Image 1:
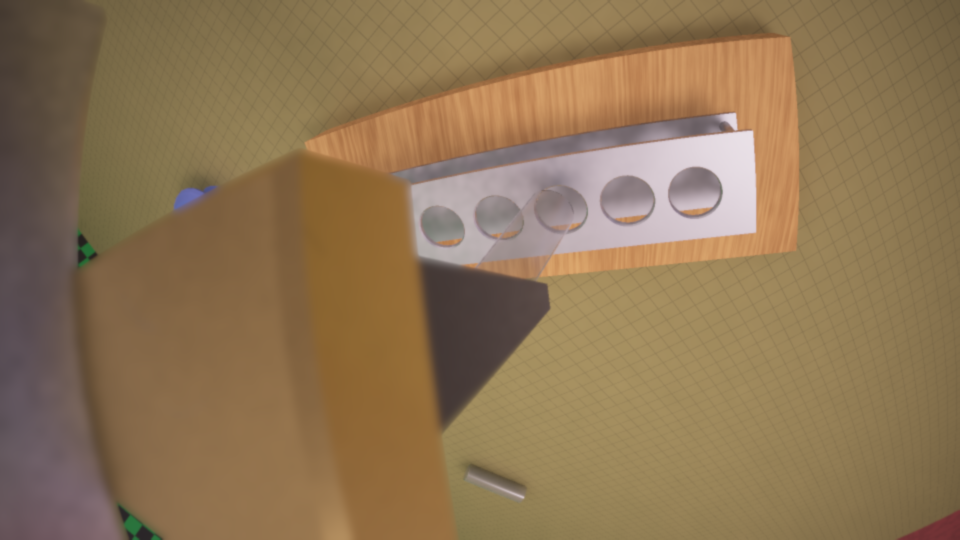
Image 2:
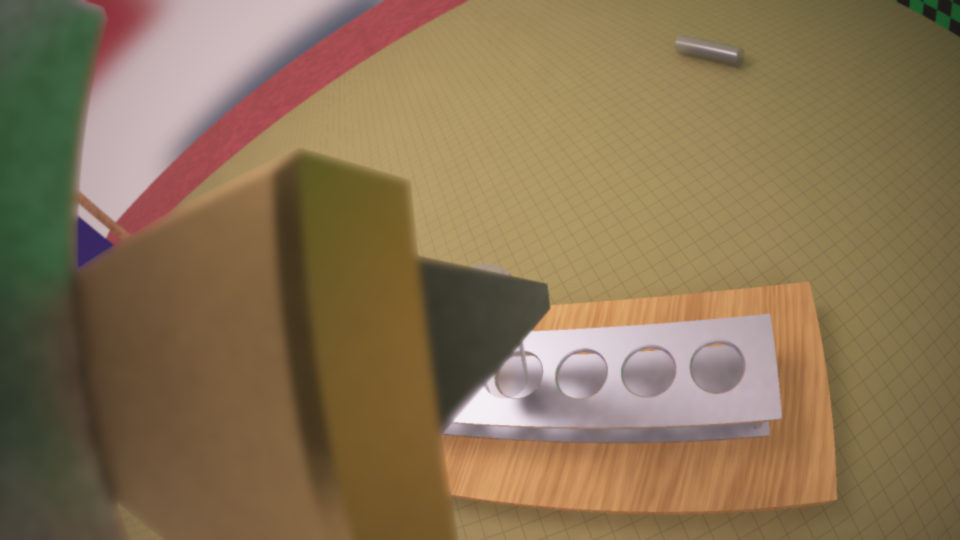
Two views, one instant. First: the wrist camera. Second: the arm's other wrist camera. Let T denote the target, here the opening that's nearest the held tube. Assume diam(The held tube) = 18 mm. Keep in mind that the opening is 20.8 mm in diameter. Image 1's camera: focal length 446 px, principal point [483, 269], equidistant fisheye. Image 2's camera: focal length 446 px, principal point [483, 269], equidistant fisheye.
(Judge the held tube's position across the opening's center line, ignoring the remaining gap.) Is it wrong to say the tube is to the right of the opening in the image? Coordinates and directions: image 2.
Yes
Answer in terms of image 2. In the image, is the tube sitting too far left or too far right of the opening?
Left
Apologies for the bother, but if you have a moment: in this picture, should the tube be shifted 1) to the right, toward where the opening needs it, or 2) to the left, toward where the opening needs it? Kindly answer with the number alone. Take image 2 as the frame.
1
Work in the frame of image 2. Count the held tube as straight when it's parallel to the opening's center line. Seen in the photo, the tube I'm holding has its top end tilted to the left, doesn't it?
No
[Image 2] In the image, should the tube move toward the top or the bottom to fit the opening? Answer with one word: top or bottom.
top
